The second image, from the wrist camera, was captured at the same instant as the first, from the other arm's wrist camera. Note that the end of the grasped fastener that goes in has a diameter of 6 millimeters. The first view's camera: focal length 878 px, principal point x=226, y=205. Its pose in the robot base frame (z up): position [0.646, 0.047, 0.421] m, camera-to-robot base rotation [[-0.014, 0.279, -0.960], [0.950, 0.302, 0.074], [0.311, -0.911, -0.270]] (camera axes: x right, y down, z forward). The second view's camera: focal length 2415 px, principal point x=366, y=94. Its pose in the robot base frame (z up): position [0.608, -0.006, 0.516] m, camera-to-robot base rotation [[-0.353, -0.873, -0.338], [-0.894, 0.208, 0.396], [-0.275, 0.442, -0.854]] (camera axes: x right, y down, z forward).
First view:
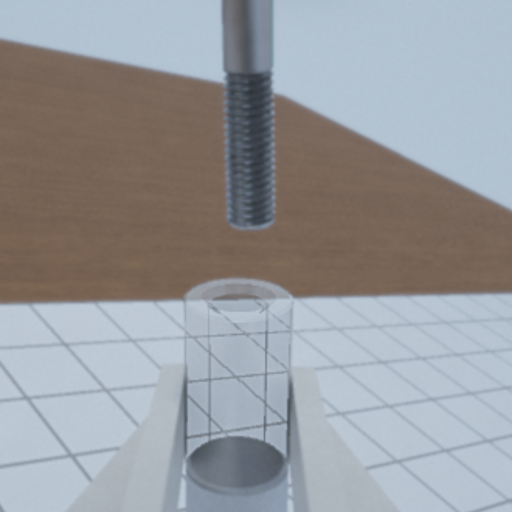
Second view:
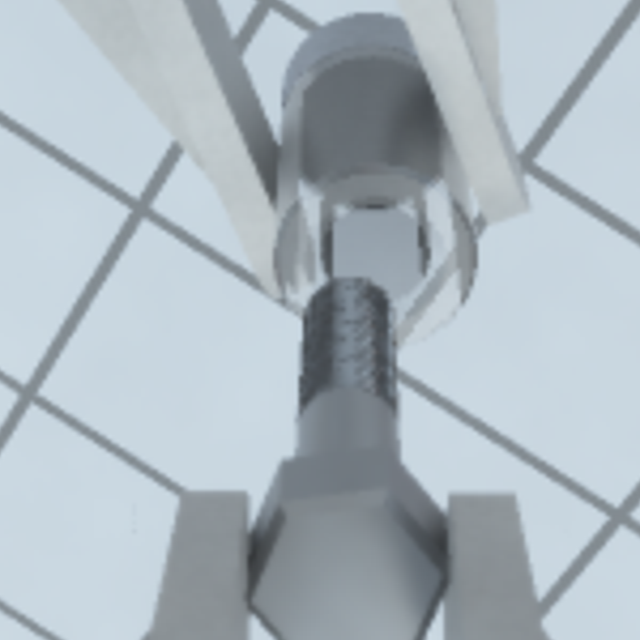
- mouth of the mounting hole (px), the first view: x=238, y=297
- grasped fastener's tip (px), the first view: x=250, y=221
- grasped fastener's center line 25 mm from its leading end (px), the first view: x=247, y=14
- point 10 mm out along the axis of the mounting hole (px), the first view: x=239, y=221
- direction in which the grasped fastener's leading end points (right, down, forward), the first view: [0.03, 0.93, 0.38]
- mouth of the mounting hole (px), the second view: x=375, y=261
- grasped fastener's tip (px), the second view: x=349, y=318
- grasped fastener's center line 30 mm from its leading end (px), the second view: x=347, y=517
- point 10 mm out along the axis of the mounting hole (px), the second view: x=378, y=326
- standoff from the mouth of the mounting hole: 1.06 cm
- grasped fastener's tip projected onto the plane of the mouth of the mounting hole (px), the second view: x=348, y=249
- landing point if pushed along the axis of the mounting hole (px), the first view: x=249, y=301

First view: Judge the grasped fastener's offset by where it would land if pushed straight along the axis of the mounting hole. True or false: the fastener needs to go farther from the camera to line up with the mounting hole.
True

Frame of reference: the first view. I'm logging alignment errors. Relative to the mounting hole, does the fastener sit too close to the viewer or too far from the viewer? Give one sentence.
It sits too close to the viewer.

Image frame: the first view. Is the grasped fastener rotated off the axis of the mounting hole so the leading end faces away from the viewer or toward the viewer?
away

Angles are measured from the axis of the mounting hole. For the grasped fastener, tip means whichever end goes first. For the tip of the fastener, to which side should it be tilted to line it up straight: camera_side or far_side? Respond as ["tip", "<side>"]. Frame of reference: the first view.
["tip", "camera_side"]

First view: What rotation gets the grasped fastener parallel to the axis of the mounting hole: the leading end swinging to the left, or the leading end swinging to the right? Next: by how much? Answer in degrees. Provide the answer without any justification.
left, 2°

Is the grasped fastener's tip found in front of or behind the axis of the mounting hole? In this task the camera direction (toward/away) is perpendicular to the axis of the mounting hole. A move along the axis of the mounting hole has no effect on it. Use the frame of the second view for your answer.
in front

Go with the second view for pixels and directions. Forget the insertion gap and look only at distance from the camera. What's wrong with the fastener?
Too close to the camera.
